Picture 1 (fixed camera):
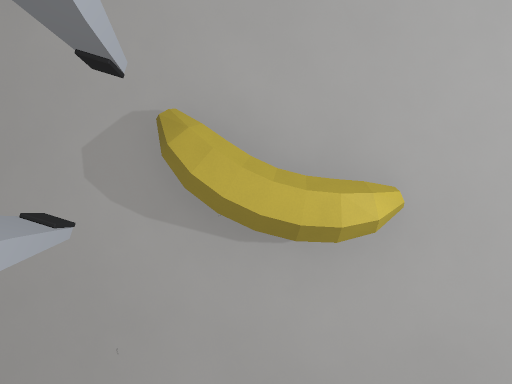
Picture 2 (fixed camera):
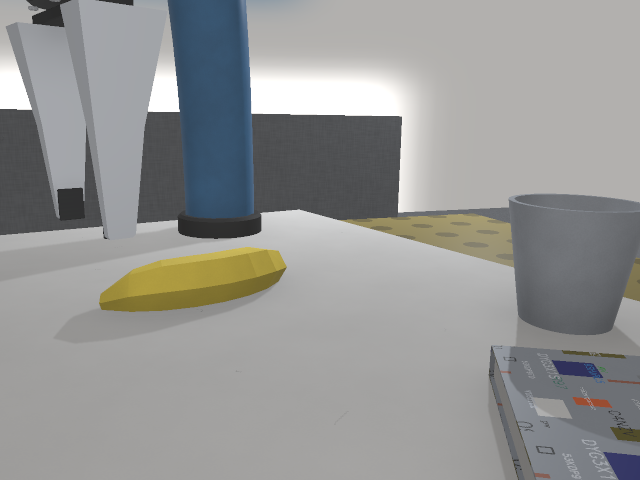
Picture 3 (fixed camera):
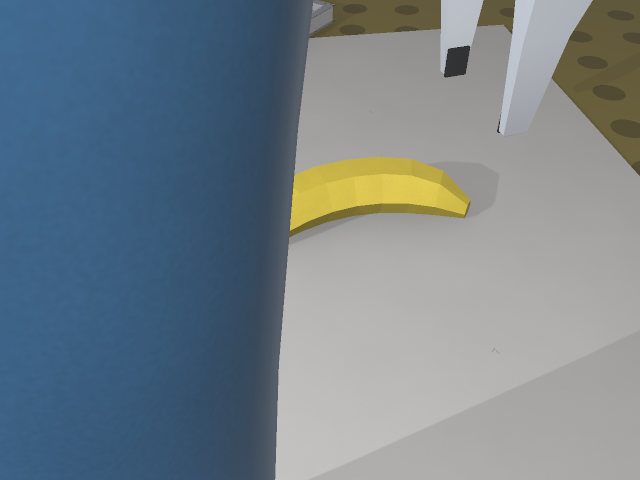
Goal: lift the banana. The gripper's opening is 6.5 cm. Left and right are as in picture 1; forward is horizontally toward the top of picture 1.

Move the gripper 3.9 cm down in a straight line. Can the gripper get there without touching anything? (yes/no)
yes
